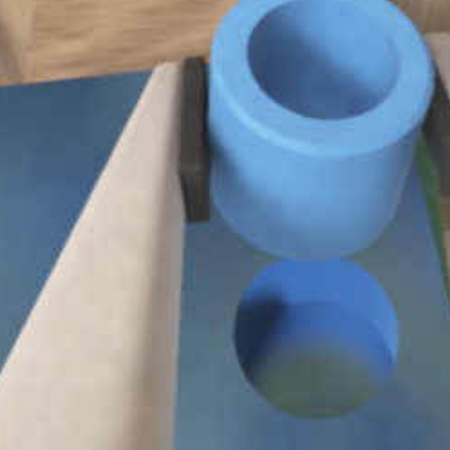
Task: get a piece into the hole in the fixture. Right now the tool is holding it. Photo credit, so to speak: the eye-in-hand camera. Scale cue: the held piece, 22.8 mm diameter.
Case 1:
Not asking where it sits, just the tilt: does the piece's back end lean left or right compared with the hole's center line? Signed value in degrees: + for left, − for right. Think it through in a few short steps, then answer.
Leading end at (303, 169)
20 mm back along its center line: (321, 64)
If it were straight, that would be at (293, 66)
The difference has a component of 27.7 px right
At about 9.71 px/mm, that's 27.7 / 9.71 = 2.9 mm
Its back end leans asin(2.9 / 20) = 8° that way, so its leading end points left
=> -8
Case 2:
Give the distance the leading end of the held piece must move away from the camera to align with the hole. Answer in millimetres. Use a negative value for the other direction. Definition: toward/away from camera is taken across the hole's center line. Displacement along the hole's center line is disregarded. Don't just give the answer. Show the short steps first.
Leading end at (303, 169), hole at (314, 330)
Gap along the axis ≈ 44.1 mm
Pushed straight in, it lands at (318, 326)
Its miss has a component of 4.5 px away from the camera
Scale that way ≈ 6.79 px/mm
Offset = 4.5 / 6.79 = 0.7 mm
=> -0.7
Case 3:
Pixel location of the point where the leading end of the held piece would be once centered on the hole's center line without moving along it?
(298, 174)
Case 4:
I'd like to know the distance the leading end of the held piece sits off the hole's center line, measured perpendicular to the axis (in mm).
0.9
